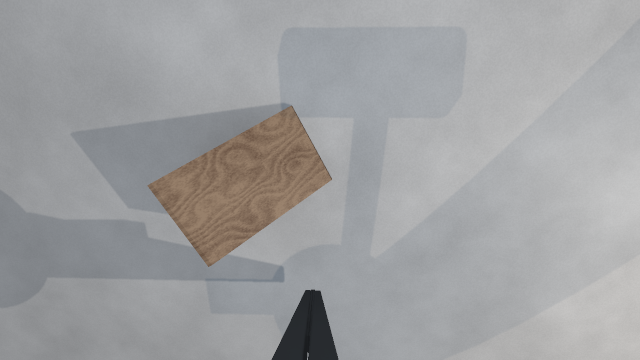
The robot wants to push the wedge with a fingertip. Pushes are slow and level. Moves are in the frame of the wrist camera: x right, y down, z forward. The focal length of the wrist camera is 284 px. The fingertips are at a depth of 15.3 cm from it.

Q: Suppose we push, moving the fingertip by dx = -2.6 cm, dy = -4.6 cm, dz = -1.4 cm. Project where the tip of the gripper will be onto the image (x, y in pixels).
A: (258, 213)

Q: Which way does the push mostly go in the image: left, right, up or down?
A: up

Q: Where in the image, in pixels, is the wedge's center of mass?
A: (241, 185)

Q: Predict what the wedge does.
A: It slides along with almost no turn.
